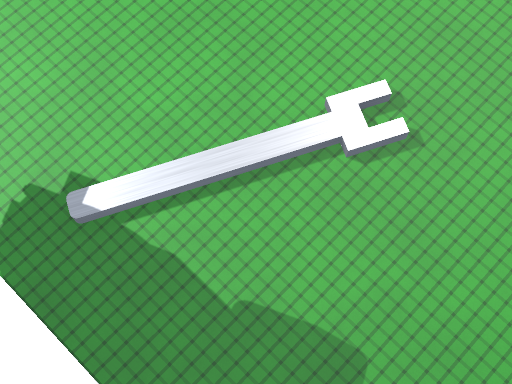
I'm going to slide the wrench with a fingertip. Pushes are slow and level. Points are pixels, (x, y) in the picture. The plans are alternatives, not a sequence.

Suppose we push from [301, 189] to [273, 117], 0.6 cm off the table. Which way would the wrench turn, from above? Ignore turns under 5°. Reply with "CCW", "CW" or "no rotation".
CCW

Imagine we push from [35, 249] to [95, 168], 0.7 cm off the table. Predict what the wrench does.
It slides, and turns clockwise by about 10° (seen from above).

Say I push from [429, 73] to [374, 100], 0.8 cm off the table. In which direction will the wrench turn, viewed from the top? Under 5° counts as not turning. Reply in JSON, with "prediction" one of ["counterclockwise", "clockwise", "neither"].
{"prediction": "neither"}

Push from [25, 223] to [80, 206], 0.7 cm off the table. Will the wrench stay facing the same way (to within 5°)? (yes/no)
yes

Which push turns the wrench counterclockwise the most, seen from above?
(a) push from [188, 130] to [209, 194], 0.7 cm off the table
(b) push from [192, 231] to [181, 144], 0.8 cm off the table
(a)
